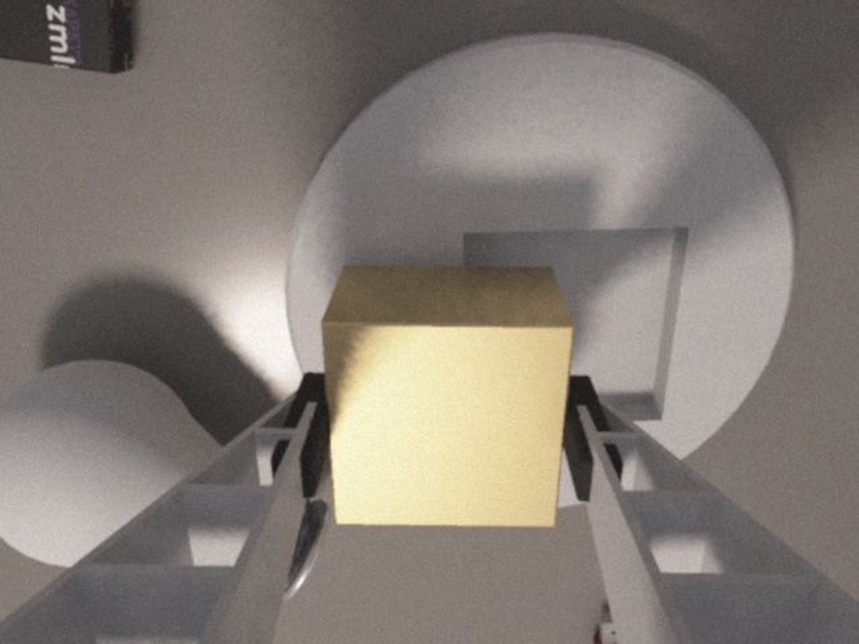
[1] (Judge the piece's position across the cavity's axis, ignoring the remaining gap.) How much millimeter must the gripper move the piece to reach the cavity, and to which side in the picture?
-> 29.1 mm to the right
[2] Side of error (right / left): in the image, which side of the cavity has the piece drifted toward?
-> Left
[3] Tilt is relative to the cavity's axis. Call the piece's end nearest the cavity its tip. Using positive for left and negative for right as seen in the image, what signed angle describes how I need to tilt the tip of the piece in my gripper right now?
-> 2.5°
